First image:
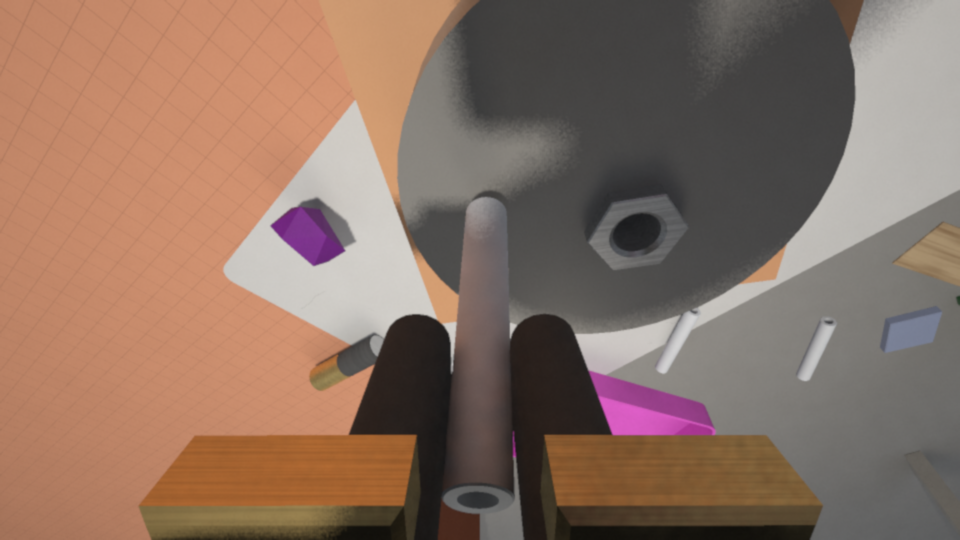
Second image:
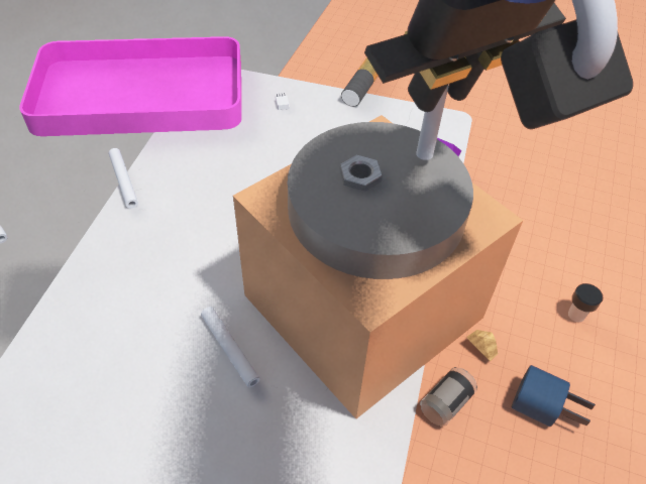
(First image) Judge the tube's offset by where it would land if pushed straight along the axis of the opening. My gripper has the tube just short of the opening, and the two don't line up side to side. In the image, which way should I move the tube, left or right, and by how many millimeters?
Right, 36.4 mm

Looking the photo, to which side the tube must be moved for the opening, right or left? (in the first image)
Right

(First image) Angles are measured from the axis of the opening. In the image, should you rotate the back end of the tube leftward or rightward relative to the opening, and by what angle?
Rightward, 2°

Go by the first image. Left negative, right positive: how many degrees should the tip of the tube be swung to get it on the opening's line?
-2°

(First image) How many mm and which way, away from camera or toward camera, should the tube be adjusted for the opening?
19.9 mm away from the camera.

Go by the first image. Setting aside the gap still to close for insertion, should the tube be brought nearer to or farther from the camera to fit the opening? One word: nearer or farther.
farther
